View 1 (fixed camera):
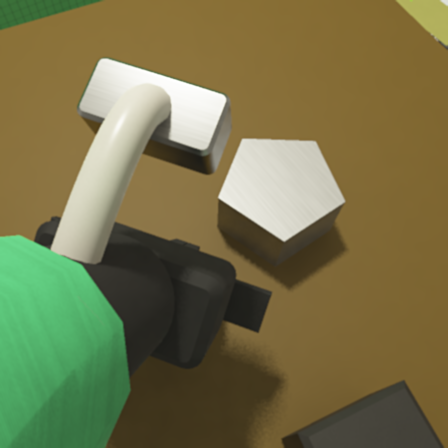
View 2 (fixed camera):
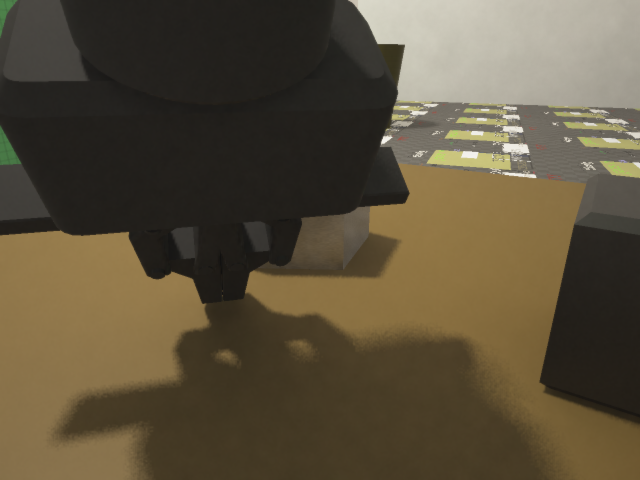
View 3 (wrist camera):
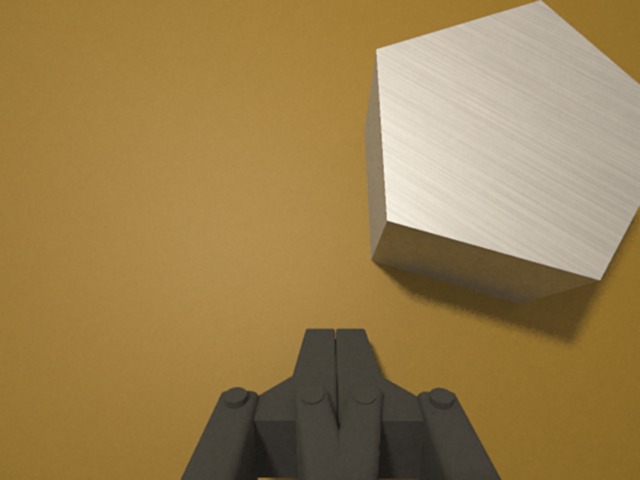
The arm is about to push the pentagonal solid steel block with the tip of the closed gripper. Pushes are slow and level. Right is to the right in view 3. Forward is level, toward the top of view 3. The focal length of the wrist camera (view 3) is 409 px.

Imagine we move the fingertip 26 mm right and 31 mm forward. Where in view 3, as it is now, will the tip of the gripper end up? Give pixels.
(423, 241)

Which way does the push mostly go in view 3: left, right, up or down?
up

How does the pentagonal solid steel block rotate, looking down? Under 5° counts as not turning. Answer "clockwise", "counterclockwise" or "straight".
straight
